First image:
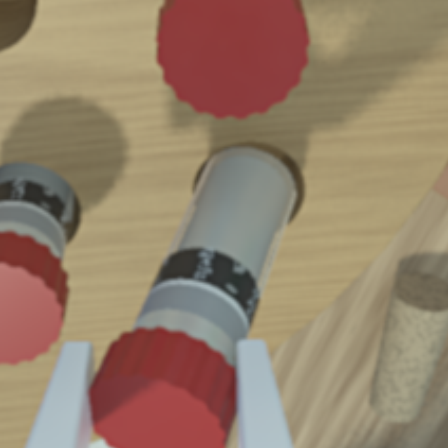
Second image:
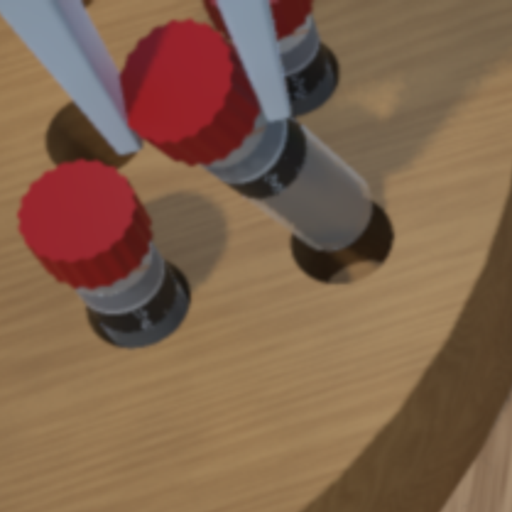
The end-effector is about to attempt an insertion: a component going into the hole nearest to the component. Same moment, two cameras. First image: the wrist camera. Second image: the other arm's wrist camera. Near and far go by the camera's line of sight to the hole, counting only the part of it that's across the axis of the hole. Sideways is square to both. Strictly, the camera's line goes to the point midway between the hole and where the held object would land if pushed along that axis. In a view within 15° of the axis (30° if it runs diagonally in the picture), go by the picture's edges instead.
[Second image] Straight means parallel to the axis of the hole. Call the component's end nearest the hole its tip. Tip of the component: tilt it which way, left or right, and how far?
17° to the left

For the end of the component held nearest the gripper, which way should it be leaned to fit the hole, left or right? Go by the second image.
right

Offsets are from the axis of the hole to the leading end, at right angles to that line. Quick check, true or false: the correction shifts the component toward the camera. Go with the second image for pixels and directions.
True

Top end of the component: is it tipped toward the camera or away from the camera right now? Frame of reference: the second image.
toward

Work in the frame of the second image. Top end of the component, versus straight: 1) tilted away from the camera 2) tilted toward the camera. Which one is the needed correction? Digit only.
1
